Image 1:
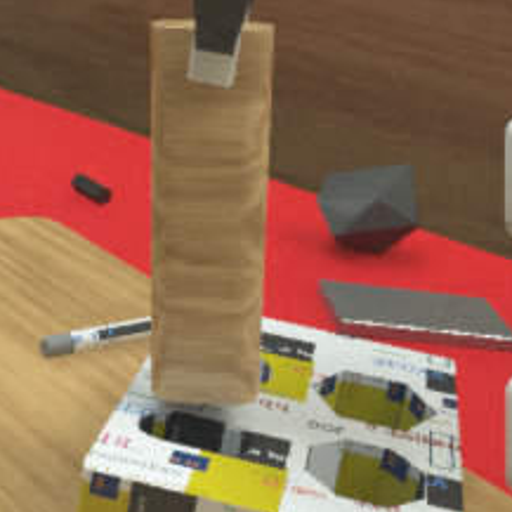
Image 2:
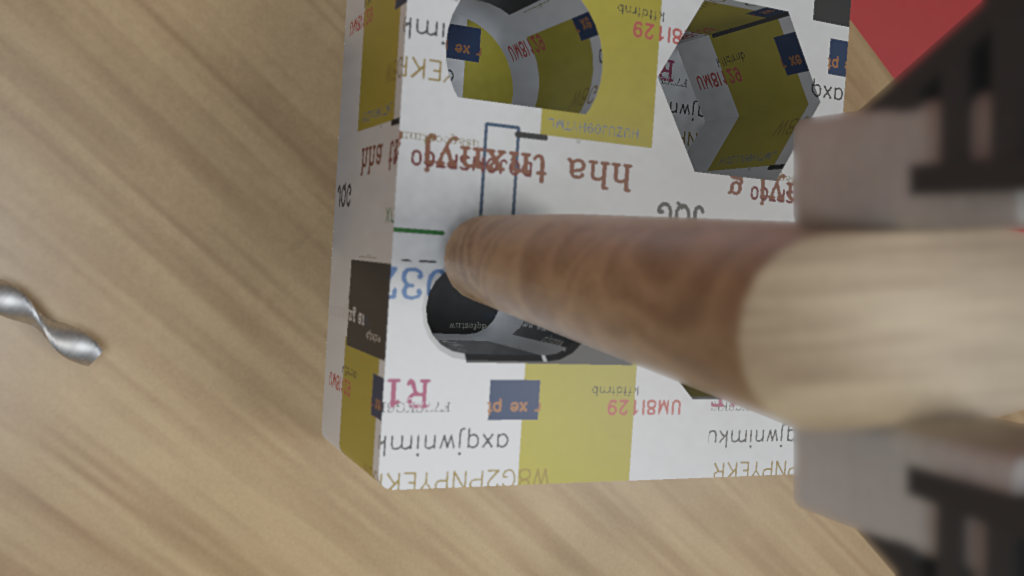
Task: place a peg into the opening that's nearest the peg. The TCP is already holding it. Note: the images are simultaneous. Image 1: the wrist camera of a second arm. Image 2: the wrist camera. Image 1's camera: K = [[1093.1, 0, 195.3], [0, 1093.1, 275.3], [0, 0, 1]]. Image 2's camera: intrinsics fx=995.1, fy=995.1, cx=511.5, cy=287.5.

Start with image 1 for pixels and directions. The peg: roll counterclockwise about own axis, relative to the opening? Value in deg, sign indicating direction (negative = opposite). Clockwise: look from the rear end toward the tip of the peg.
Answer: +5
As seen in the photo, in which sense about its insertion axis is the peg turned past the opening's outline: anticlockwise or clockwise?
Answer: anticlockwise
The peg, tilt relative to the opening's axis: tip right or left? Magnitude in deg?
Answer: right, 8°
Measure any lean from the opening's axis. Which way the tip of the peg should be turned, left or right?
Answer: It should be turned to the left.
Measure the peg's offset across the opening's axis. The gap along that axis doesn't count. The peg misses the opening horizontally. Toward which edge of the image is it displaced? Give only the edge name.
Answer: right
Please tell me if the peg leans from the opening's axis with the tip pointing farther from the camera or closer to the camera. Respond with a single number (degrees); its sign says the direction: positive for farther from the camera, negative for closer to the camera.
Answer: +1
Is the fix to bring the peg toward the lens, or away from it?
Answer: Toward the lens, 9 mm.
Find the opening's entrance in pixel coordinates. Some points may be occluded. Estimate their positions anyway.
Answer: (194,430)
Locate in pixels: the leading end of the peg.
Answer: (204,391)
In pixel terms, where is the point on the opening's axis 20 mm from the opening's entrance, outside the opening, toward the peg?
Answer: (206,361)
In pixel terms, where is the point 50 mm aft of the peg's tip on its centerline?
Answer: (208,210)
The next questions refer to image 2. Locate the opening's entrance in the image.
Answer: (510,311)
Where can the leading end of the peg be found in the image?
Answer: (529,257)
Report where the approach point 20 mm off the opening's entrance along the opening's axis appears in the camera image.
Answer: (563,321)
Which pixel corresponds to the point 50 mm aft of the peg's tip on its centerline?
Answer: (656,280)
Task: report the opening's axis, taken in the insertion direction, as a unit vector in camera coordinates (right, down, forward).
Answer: [-0.41, -0.06, 0.91]
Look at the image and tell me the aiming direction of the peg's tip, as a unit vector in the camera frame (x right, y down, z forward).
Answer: [-0.28, -0.08, 0.96]
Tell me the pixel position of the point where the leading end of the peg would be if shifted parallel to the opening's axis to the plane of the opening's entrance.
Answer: (512,256)
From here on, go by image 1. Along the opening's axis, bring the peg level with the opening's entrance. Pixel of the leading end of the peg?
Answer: (200,414)
